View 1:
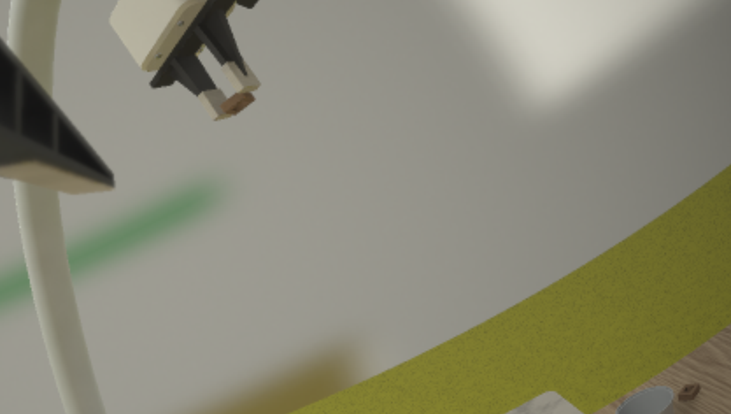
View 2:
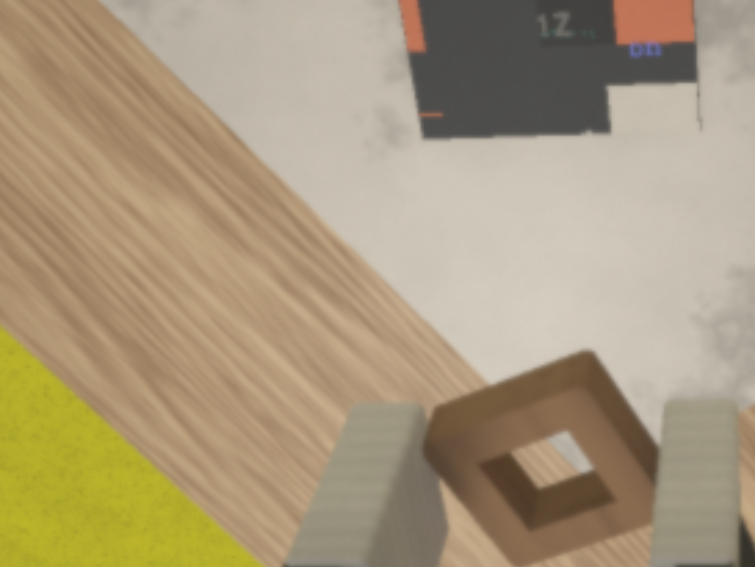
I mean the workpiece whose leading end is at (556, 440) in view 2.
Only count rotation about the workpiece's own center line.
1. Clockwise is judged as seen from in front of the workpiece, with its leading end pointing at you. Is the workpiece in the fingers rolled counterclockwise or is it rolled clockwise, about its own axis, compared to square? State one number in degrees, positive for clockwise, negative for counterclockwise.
24
